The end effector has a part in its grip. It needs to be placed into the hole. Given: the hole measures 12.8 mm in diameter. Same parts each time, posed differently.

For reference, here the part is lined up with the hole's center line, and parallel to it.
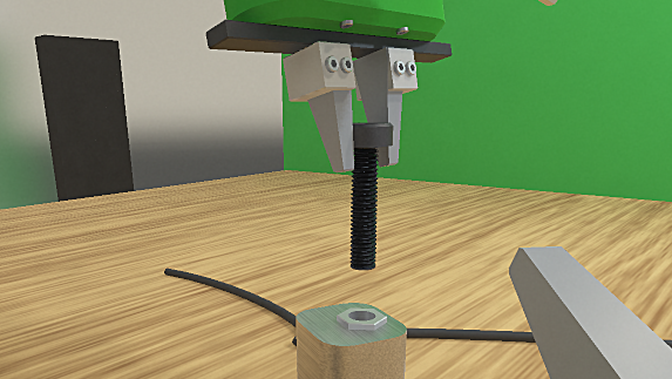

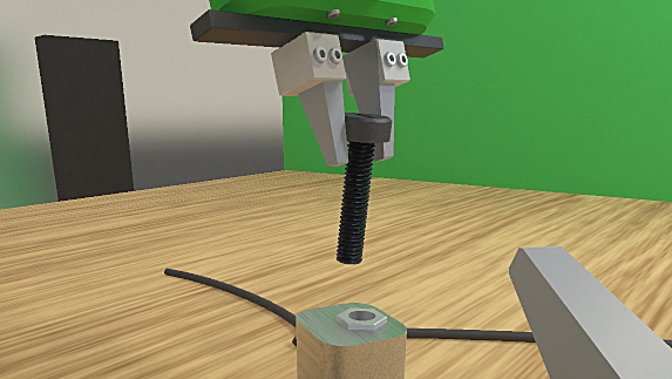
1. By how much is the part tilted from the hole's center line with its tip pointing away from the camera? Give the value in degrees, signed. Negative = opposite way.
+4
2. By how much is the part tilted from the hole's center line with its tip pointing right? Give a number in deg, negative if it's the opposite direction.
-5
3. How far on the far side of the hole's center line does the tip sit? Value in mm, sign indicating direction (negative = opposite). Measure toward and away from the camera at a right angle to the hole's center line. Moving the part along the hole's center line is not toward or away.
-1.8
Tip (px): [348, 260]
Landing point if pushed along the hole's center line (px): [348, 316]

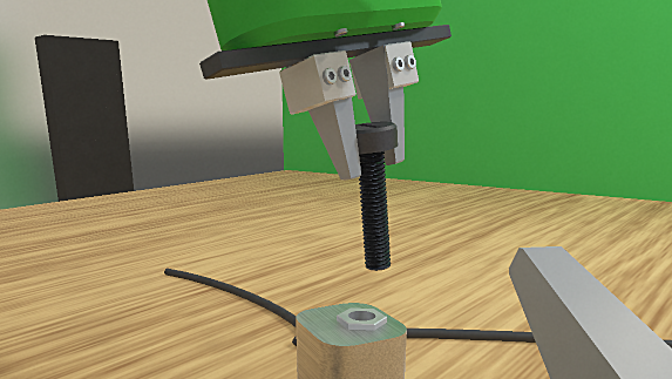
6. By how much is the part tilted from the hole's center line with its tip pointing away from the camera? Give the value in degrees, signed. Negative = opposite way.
+6
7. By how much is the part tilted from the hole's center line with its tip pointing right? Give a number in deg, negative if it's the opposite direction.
+5
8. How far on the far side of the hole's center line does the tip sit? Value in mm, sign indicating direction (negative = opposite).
+3.3
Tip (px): [378, 266]
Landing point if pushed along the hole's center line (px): [376, 313]

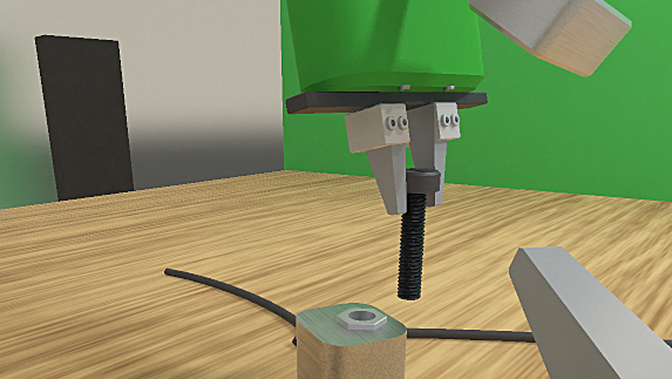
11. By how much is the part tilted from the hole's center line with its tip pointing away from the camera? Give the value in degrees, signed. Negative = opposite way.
0
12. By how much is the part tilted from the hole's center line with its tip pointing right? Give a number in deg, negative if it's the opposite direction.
-1
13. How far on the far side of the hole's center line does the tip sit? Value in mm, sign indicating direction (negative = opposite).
+25.8
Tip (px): [408, 296]
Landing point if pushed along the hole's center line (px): [408, 298]

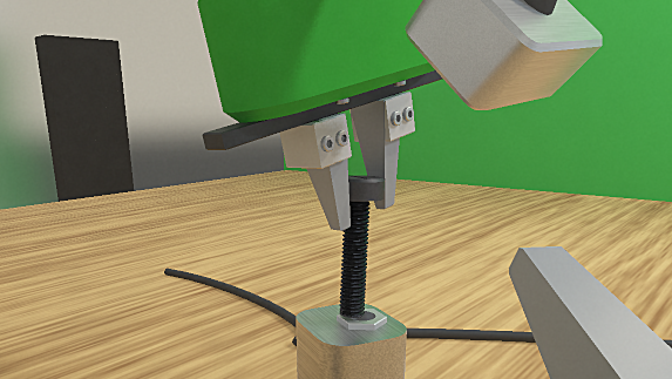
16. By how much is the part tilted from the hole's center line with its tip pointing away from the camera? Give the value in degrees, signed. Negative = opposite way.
-2
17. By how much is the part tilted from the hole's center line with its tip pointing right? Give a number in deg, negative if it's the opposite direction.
-2
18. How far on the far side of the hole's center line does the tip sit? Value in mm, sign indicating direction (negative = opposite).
-1.5
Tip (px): [351, 314]
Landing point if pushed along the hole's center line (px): [351, 316]
